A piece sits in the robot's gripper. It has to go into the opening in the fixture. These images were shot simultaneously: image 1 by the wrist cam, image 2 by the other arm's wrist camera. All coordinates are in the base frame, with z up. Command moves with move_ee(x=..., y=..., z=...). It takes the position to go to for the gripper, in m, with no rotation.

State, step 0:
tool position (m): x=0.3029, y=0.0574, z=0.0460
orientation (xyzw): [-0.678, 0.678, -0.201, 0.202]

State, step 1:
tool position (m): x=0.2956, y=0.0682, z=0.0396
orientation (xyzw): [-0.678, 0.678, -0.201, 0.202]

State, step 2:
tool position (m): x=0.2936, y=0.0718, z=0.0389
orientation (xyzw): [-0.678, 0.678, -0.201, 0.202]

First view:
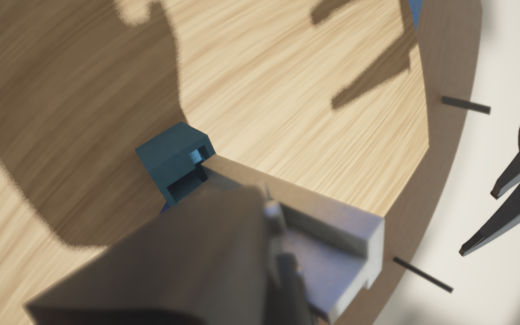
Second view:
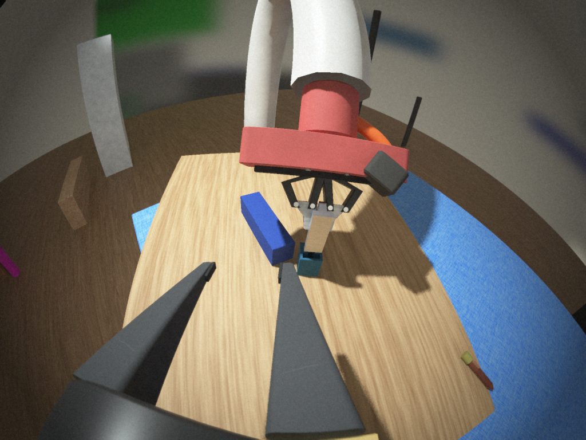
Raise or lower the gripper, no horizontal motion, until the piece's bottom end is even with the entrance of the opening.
move_ee(x=0.2936, y=0.0718, z=0.0280)
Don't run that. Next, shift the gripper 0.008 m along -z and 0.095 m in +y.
move_ee(x=0.2936, y=0.1668, z=0.0309)
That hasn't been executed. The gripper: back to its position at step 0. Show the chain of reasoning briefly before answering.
Now at x=0.2936, y=0.0718, z=0.0389
Move by x=0.0093, y=-0.0144, z=0.0071
x: 0.2936 + 0.0093 = 0.3029
y: 0.0718 - 0.0144 = 0.0574
z: 0.0389 + 0.0071 = 0.0460
Answer: move_ee(x=0.3029, y=0.0574, z=0.0460)
